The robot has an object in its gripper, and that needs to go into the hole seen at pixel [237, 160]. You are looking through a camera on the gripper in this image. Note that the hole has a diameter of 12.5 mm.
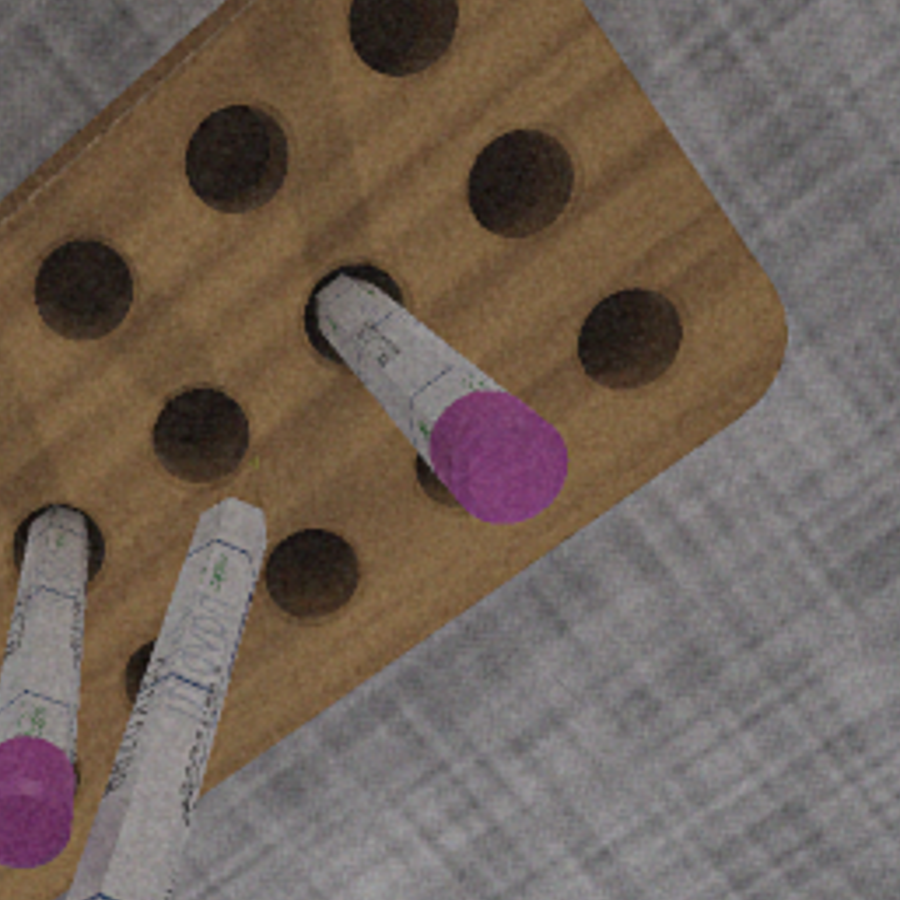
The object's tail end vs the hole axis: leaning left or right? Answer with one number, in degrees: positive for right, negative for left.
-12
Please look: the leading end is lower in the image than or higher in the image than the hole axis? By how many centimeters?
3.62 cm lower
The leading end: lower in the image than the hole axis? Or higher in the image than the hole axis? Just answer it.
lower
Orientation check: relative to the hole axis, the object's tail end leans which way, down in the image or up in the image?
down
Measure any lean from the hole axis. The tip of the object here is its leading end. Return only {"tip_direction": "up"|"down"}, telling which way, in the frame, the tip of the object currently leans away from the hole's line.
{"tip_direction": "up"}
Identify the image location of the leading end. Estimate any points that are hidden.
[255, 459]
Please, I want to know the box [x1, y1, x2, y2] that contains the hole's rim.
[185, 105, 290, 214]
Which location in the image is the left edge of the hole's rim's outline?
[185, 160]
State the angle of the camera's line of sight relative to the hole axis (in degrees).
5
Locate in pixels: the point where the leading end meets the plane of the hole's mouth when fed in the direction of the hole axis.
[255, 458]
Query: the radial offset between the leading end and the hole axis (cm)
3.65
